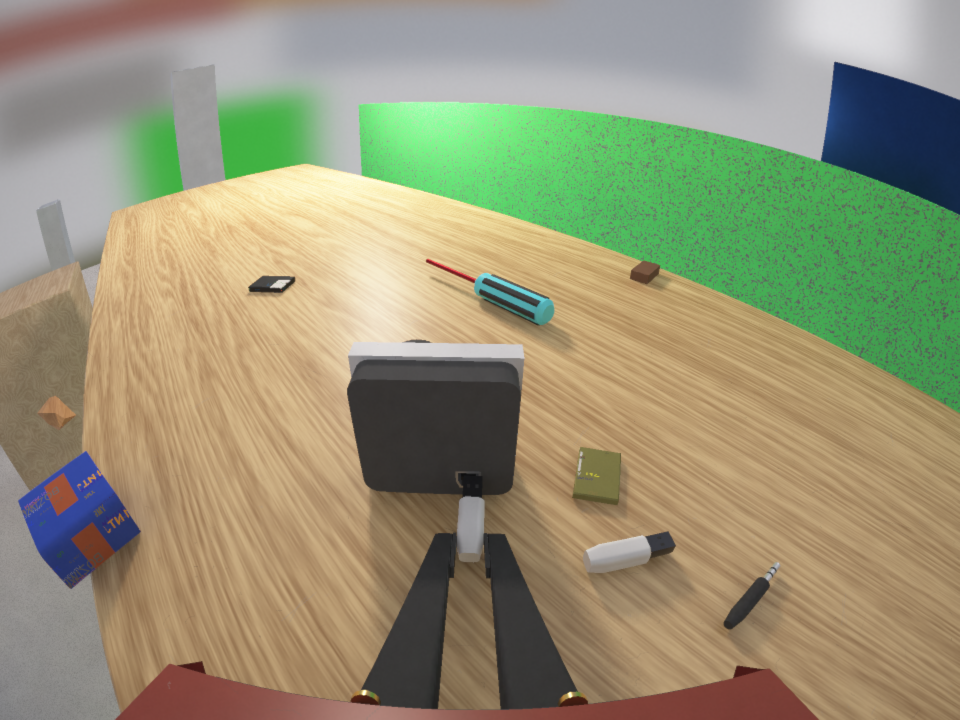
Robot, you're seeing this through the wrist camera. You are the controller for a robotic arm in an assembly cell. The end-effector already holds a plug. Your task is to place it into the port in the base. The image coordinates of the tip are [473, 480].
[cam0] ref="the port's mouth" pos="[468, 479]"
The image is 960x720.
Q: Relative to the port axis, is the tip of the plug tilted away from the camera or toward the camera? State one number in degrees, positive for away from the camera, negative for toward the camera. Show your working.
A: If it were straight, the plug would be seen about 47° from end-on
It's seen about 53° from end-on
Its back end leans 53 - 47 = 6° away from the camera, so its tip points toward the camera
Final answer: -6
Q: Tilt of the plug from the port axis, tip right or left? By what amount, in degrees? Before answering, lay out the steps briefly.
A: Tip at [473, 480]
30 mm back along its center line: [470, 540]
If it were straight, that would be at [472, 536]
The difference has a component of 2.0 px left
At about 2.59 px/mm, that's 2.0 / 2.59 = 0.8 mm
Its back end leans asin(0.8 / 30) = 2° that way, so its tip points right
Final answer: Right, 2°
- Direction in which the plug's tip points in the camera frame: [0.03, -0.61, 0.79]
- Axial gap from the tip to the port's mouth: 0.5 mm
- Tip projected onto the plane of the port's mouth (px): [473, 479]
